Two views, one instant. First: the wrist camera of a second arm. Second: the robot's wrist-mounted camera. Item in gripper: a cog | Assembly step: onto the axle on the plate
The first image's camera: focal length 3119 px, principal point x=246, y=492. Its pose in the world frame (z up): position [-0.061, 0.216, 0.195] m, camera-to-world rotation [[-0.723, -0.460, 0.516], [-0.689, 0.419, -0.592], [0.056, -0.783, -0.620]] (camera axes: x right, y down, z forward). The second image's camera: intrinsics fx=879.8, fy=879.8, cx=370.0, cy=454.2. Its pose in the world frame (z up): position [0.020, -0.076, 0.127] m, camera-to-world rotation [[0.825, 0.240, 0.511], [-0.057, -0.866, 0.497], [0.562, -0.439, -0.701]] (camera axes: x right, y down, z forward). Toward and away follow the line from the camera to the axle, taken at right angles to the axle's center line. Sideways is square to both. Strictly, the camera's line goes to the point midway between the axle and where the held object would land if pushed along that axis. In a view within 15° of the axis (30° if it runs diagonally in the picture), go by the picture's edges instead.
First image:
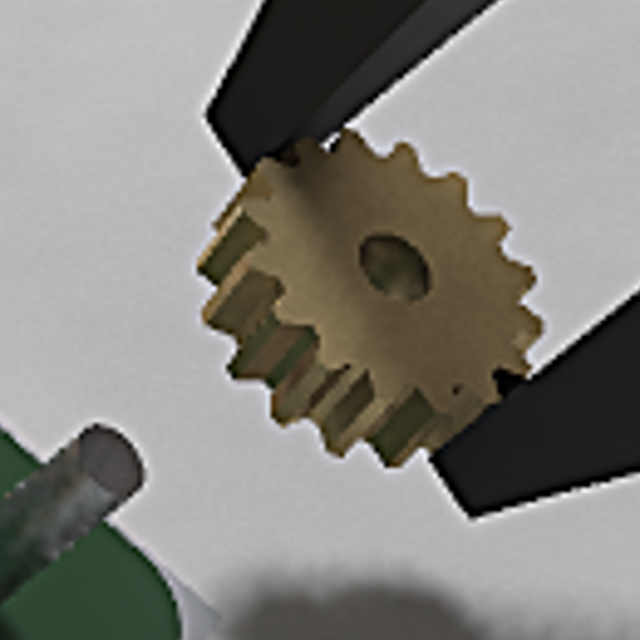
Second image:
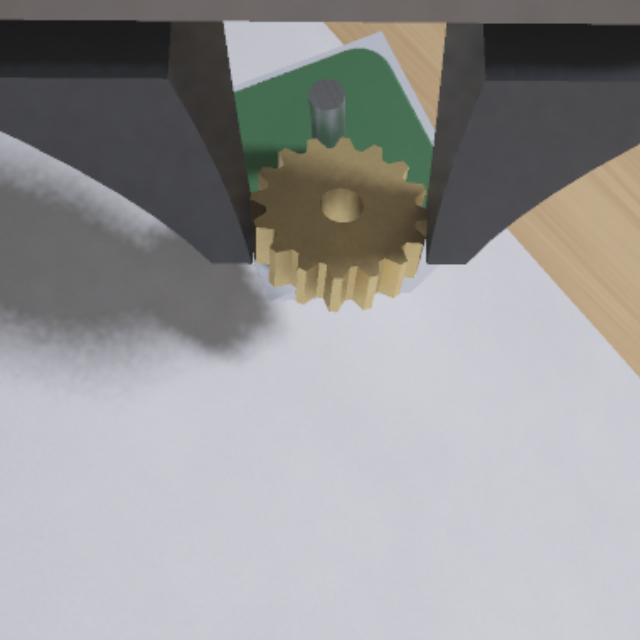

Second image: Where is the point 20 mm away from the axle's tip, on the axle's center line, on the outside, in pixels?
x=323, y=18
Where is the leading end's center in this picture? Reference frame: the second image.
x=337, y=240
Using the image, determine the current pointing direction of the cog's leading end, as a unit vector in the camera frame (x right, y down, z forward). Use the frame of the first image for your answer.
[-0.44, 0.51, 0.74]
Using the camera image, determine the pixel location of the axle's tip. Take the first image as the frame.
x=111, y=460
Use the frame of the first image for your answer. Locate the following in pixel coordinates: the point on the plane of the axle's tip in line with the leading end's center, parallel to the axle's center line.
x=317, y=349
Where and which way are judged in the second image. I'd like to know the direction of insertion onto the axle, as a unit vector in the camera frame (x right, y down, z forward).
[-0.02, 0.25, 0.97]
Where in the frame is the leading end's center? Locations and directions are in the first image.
x=347, y=324
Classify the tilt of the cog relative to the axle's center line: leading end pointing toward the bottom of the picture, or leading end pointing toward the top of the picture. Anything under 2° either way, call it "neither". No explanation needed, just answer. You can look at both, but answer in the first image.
Down
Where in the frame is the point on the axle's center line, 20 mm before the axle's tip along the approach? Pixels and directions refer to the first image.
x=259, y=336
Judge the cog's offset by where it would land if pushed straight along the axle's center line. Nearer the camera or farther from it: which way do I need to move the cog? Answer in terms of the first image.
Nearer the camera.
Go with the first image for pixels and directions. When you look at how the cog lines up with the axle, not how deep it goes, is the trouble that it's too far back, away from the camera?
Yes
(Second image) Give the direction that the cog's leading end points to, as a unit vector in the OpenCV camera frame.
[-0.12, 0.43, 0.89]
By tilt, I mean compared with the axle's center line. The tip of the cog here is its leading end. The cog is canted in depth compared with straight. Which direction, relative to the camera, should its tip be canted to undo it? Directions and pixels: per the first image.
Toward the camera
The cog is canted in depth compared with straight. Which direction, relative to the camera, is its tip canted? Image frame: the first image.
Away from the camera
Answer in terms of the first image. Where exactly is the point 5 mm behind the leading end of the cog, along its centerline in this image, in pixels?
x=373, y=294
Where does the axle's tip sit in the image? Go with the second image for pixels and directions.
x=326, y=94
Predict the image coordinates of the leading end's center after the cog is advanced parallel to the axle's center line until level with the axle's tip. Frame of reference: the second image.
x=337, y=252
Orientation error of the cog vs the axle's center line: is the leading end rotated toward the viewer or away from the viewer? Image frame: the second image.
Toward
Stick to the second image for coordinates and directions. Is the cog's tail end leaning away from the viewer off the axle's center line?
Yes
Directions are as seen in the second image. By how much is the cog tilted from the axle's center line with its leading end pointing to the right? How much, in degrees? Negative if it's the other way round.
-6
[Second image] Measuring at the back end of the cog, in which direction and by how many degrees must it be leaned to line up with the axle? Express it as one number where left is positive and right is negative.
+6°
